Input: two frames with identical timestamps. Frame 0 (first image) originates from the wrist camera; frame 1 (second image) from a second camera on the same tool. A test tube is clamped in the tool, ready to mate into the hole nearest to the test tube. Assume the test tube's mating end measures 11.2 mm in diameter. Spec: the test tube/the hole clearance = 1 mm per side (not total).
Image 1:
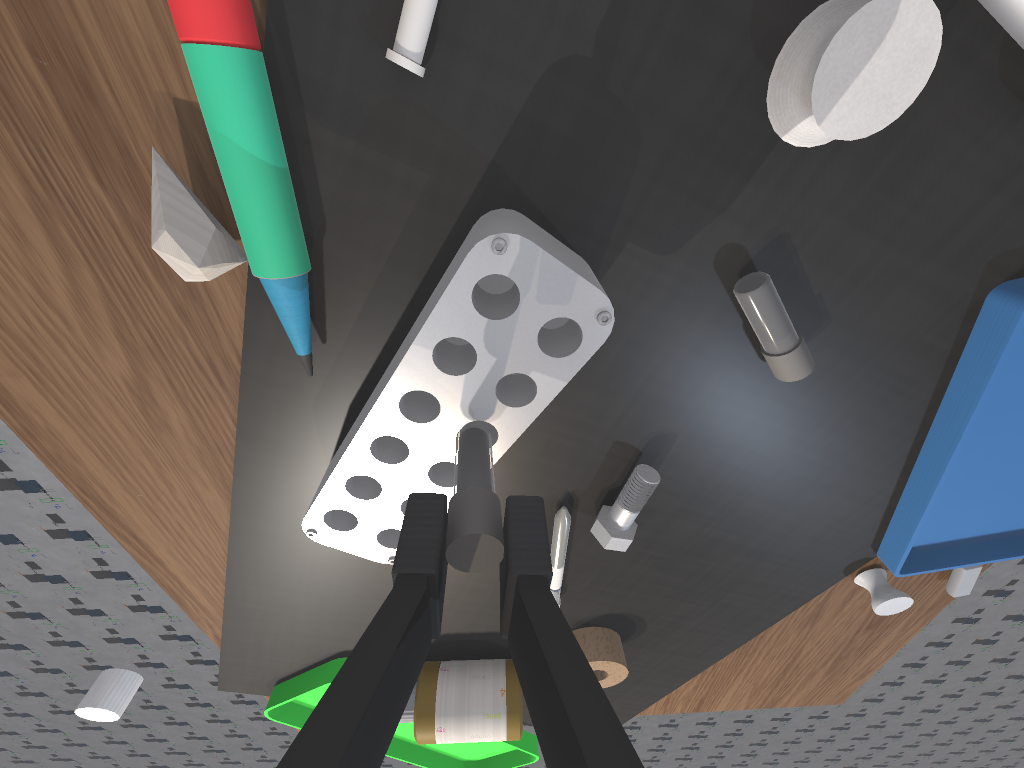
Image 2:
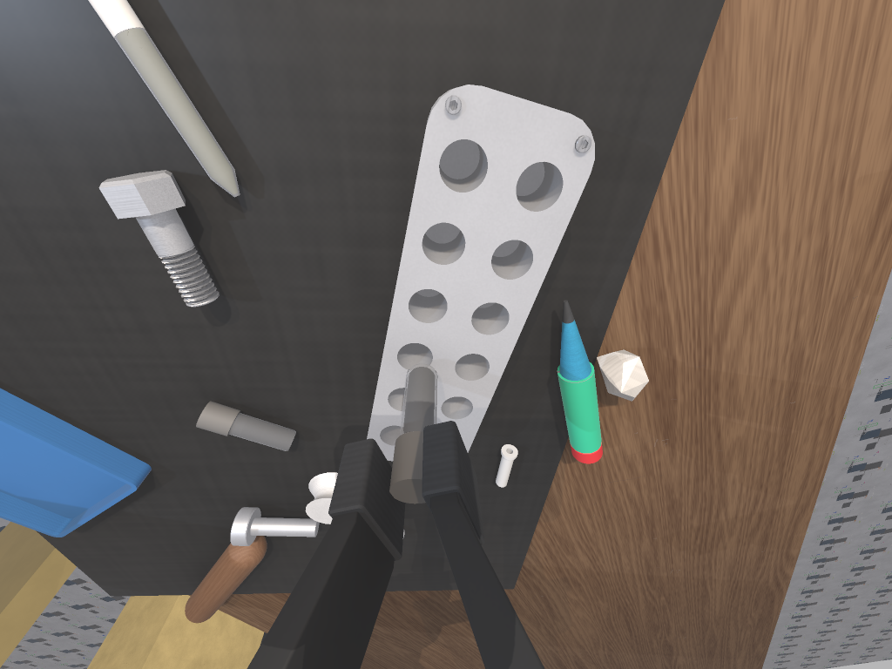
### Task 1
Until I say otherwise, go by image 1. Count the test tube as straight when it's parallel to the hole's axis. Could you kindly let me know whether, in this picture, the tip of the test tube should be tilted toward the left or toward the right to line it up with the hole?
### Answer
The tip should be tilted toward the right.

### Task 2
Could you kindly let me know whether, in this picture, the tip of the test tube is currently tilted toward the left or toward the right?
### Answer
The tip is tilted toward the left.

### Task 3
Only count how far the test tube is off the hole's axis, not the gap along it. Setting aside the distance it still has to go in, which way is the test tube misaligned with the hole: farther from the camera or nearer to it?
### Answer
Nearer

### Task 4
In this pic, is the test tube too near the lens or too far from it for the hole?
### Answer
Too near

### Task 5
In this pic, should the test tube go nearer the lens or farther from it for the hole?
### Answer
Farther

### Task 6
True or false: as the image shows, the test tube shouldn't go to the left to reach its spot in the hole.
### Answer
True

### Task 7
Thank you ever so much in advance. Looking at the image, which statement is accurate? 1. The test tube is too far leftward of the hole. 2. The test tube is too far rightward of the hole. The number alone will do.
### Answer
1

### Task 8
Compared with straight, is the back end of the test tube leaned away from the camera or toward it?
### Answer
Toward the camera

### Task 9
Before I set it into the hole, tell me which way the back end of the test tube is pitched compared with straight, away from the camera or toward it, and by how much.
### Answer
Toward the camera by 4.7°

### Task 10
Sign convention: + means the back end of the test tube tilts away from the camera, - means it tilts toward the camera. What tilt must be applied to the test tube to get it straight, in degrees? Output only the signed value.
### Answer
+4.7
